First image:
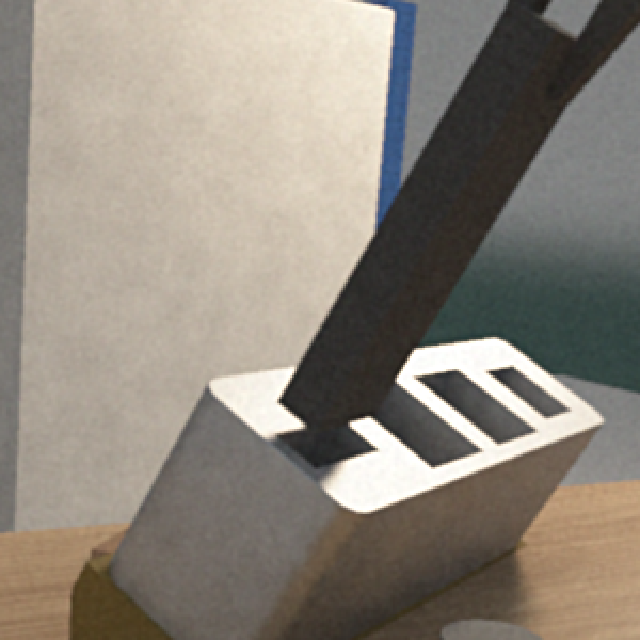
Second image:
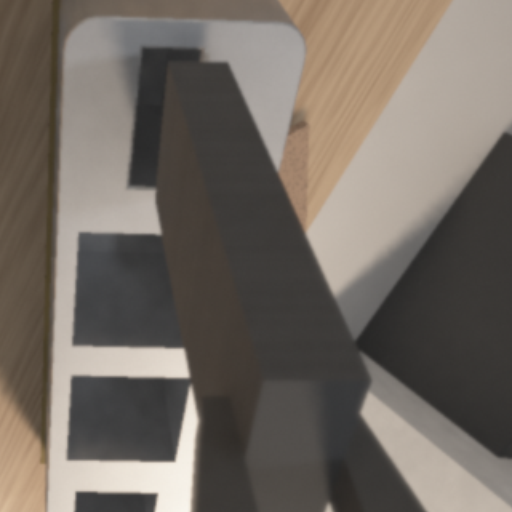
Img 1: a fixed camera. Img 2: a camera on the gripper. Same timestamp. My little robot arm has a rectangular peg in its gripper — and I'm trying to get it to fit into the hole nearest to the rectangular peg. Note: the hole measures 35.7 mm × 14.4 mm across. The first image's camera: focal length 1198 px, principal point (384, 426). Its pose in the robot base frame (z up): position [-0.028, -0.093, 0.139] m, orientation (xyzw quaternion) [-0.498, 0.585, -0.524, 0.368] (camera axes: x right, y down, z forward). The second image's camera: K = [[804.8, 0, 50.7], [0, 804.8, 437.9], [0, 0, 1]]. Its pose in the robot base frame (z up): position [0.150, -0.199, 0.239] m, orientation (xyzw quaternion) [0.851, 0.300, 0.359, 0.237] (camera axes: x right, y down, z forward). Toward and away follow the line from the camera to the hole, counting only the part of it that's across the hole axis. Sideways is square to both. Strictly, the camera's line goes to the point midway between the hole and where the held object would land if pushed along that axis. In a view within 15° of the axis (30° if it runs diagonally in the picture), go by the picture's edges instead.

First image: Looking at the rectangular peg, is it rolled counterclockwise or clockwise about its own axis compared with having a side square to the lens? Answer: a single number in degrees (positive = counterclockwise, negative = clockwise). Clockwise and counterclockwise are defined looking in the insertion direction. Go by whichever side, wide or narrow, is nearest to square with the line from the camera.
-21

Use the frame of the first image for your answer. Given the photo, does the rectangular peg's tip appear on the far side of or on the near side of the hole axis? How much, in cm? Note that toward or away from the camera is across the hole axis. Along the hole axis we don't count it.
far side, 0.2 cm

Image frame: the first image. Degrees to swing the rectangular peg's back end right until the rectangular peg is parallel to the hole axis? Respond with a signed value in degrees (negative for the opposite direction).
0

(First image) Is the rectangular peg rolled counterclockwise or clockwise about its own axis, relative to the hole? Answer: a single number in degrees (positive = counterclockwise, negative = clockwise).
2

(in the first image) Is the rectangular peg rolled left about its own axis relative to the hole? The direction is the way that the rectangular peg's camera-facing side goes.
no

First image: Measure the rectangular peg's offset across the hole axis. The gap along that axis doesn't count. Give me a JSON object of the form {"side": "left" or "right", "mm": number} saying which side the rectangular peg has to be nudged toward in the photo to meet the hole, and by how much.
{"side": "right", "mm": 5}

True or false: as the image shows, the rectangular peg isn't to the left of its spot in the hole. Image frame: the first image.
False
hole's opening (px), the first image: (330, 442)
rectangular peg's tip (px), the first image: (327, 409)
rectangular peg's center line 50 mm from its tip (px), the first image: (417, 259)
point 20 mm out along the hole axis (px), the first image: (364, 385)
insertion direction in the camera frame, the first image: [-0.49, 0.79, 0.37]
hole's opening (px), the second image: (163, 122)
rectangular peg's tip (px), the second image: (189, 135)
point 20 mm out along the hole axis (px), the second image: (171, 157)
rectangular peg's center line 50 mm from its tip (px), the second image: (219, 237)
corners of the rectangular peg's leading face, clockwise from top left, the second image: (168, 61), (227, 61), (207, 200), (154, 200)
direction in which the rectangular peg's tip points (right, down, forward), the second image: [0.00, -0.69, 0.72]
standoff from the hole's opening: 0.7 cm
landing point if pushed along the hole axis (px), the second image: (185, 123)
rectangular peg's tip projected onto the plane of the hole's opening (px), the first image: (315, 429)
